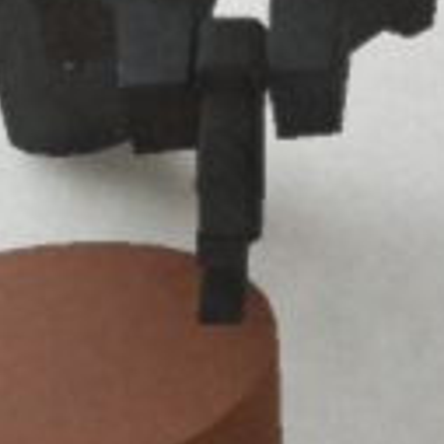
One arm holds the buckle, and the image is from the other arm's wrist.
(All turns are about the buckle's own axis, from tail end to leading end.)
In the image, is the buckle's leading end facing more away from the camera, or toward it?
Toward

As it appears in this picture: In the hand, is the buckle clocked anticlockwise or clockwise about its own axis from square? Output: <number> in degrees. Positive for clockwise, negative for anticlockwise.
7
